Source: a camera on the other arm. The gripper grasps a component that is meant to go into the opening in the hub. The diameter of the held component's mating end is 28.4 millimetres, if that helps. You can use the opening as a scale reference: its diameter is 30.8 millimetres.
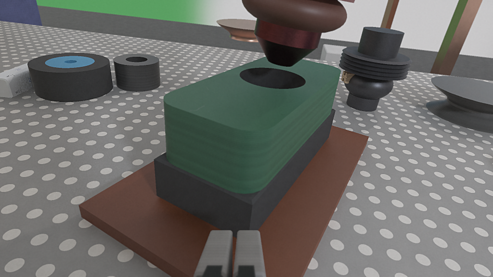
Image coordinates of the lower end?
(280, 62)

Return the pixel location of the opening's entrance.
(272, 77)

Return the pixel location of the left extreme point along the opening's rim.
(239, 73)

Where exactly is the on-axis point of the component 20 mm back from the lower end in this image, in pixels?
(291, 16)

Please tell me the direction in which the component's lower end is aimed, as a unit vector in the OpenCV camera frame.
[-0.19, 0.86, 0.47]

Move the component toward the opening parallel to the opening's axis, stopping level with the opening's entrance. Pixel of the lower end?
(278, 77)

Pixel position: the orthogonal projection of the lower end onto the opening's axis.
(274, 62)

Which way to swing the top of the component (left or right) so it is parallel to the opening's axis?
left

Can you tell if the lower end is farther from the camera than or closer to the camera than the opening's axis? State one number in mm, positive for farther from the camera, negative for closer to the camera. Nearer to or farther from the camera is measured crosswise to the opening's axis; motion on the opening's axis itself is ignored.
0.5

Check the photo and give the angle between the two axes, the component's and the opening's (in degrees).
6°
